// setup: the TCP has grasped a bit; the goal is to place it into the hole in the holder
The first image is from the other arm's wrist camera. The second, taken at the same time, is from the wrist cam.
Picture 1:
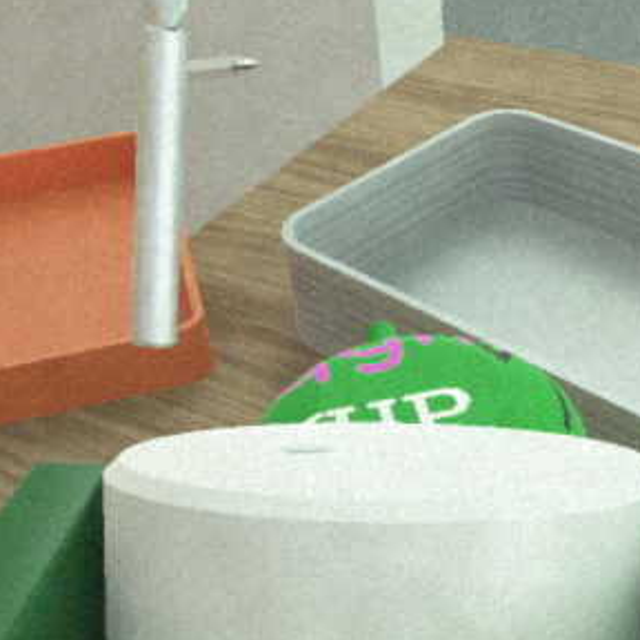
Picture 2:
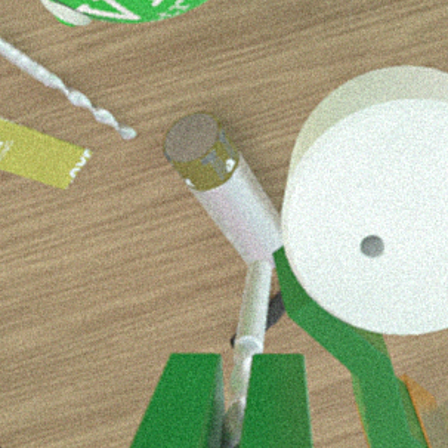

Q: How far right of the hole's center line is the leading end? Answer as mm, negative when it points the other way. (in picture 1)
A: -13.5

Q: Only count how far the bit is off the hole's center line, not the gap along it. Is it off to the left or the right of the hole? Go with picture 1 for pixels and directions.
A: left

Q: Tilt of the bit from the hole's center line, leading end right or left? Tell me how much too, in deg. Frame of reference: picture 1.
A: left, 3°

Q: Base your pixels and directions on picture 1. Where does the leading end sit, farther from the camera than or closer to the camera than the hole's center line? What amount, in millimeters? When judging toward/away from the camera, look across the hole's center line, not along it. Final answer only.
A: farther, 15.4 mm

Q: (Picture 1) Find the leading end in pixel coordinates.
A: (153, 346)

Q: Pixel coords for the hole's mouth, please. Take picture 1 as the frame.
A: (304, 449)

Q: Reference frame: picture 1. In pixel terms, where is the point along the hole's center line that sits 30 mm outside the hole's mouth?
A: (306, 89)

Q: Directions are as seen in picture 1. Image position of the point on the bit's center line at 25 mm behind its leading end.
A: (162, 76)

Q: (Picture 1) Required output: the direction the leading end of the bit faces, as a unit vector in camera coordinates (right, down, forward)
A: [-0.07, 0.99, 0.13]

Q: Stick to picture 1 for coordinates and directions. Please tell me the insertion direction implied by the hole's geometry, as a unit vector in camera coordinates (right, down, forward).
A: [-0.02, 0.99, 0.14]

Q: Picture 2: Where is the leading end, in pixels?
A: (259, 269)

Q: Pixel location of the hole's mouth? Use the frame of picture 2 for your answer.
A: (372, 247)

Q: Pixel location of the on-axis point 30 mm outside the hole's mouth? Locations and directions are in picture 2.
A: (377, 328)

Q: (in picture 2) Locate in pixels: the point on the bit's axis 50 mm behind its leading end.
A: (236, 431)

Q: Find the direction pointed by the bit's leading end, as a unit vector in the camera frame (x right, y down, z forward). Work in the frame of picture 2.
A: [0.03, -0.48, 0.88]

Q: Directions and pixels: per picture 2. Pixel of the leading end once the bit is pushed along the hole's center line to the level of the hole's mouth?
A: (263, 250)

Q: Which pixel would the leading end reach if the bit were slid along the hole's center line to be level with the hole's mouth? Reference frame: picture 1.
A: (154, 427)
